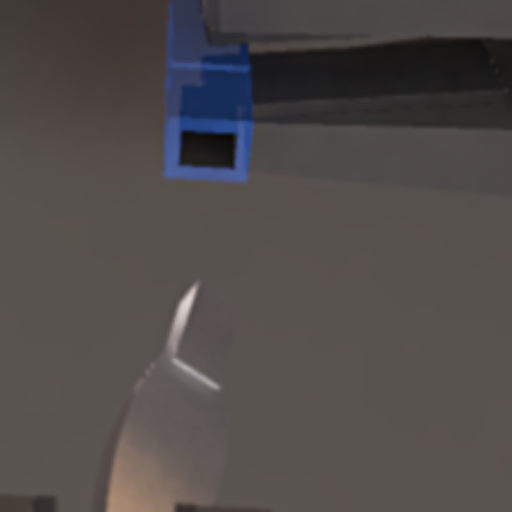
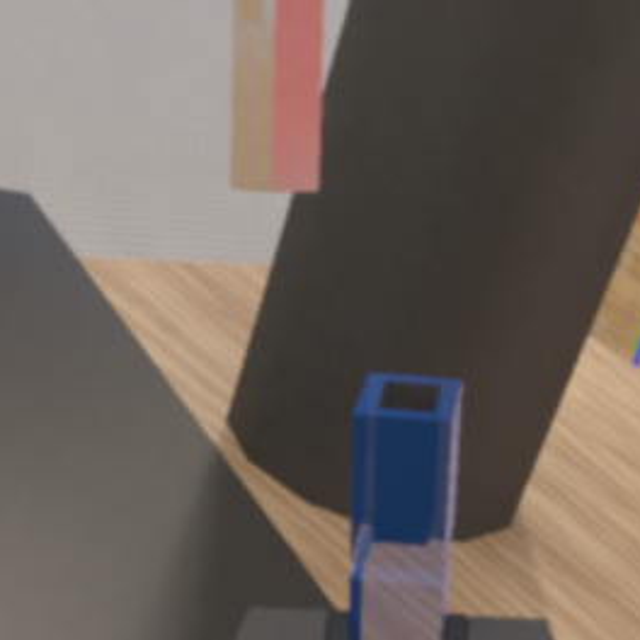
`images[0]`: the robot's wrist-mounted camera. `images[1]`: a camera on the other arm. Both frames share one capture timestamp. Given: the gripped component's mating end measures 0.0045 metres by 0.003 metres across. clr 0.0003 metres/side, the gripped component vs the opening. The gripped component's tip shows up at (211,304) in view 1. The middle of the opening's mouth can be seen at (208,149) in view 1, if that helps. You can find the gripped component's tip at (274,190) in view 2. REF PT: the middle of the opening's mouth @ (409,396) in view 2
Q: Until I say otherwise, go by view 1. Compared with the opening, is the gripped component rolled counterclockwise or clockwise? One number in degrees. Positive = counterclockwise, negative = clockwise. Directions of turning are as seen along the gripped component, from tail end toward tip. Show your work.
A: Across its tip, its midline runs from (190,290) to (232,318)
Matched to the opening, that would run from (186,300) to (236,308)
So it's rolled about 28° clockwise
Final answer: -28
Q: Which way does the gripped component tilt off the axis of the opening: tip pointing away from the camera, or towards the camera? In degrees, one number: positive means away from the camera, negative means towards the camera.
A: 0
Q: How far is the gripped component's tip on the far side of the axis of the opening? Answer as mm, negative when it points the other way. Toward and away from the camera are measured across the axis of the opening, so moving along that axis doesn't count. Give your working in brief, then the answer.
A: View 1: tip at (211,304), opening at (208,149)
View 2: tip at (274,190), opening at (409,396)
Let g be the gap along the axis, d the offset away from view 1's camera, and s the offset to the right in view 1
s ≈ 0.1 mm
In view 1 it looks 13.3 mm out along the axis: 0.47 g + 0.88 d = 13.3
In view 2 it looks 11.6 mm out along the axis: 0.94 g - 0.34 s = 11.6
Solving: g = 12.4 mm, d = 8.5 mm
Final answer: 8.5
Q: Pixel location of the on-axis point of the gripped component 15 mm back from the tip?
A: (180,404)
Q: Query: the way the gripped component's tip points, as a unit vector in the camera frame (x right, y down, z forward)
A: [0.20, -0.65, 0.73]
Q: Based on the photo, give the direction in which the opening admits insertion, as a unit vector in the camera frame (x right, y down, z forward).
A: [0.03, -0.66, 0.75]
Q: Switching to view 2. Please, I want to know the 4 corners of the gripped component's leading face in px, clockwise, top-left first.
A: (230,188), (278,187), (318,191), (270,192)
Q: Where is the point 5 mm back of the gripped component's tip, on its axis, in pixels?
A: (276,100)
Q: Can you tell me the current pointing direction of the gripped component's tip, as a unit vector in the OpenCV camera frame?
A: [-0.05, 0.94, 0.32]
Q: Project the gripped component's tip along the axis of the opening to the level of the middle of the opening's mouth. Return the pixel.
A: (274,391)
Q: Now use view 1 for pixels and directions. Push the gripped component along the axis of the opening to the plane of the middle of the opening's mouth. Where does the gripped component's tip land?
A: (210,231)
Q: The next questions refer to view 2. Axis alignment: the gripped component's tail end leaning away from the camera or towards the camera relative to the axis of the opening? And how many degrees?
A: 10 degrees away
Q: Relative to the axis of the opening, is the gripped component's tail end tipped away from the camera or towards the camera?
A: away
